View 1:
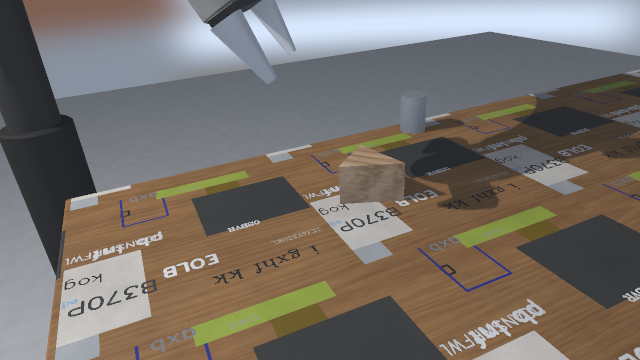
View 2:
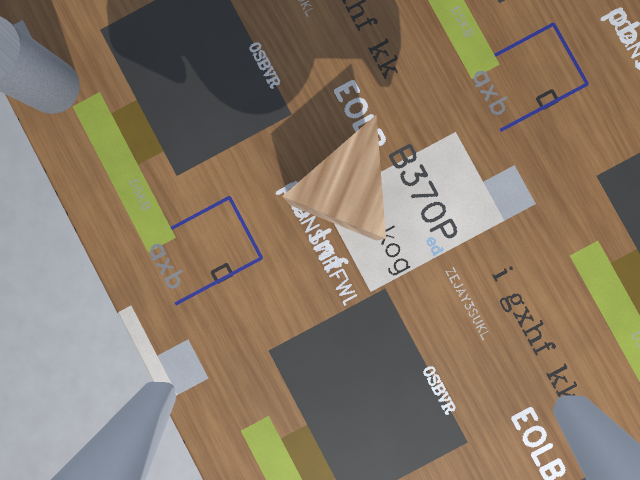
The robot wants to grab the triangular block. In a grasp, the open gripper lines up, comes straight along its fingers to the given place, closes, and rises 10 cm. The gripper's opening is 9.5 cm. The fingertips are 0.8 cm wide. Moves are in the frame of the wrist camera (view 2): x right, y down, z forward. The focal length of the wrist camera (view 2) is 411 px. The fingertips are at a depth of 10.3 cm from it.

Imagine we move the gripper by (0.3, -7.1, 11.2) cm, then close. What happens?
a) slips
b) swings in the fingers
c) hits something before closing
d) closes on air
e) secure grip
e
